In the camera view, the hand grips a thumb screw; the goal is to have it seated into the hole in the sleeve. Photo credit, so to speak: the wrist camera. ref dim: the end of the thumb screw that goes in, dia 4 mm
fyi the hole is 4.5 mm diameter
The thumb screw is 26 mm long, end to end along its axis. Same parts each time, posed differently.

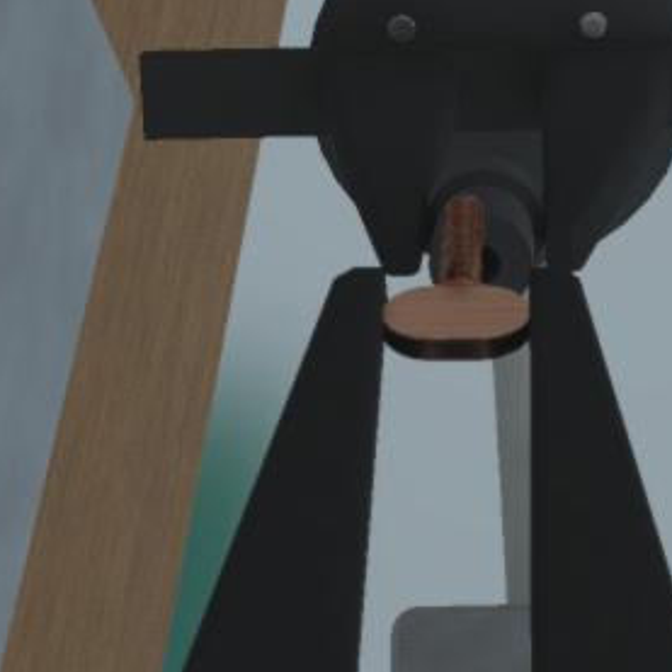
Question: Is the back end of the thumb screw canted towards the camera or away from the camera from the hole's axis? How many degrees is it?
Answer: Away, 12°

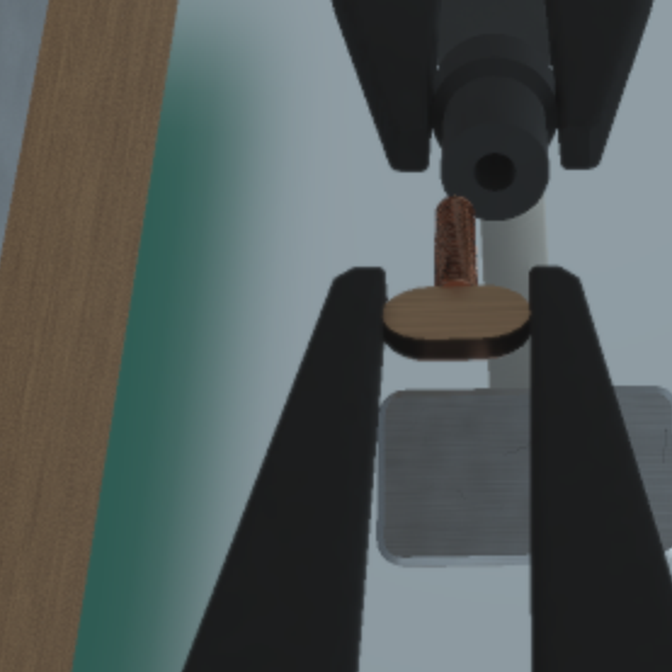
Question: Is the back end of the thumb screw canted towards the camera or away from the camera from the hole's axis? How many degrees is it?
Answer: 0°

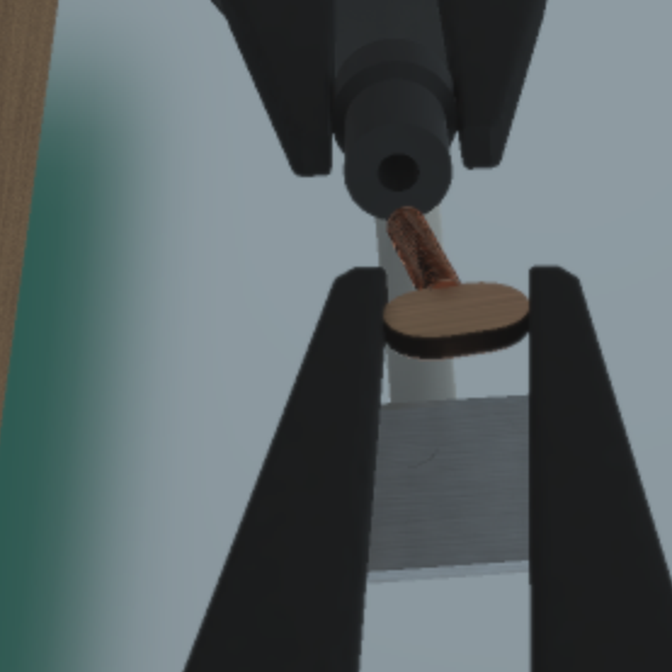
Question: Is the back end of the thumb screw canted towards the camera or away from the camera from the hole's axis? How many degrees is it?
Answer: Towards, 2°

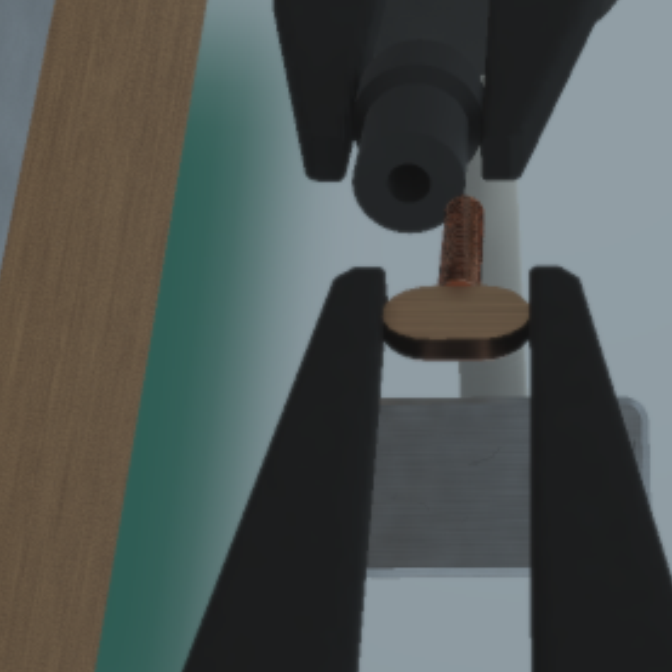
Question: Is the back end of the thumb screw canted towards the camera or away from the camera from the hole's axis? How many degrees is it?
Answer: 0°

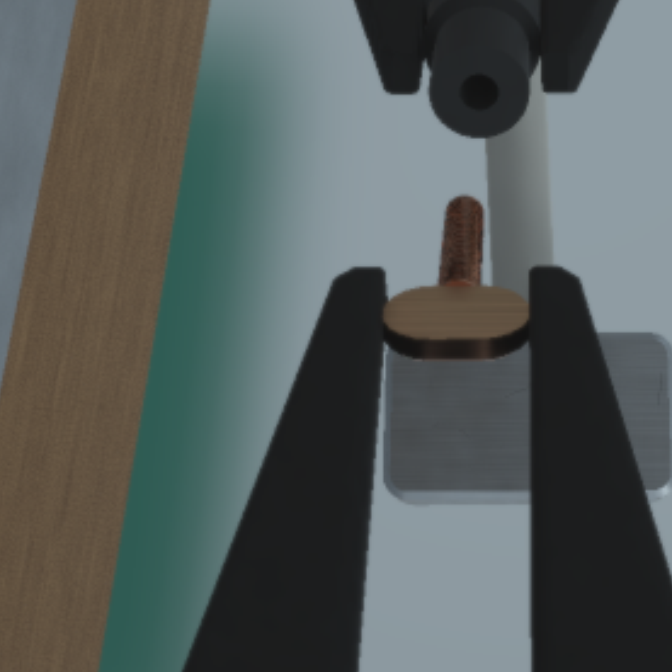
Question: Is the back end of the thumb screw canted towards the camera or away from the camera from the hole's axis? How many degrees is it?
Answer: 0°
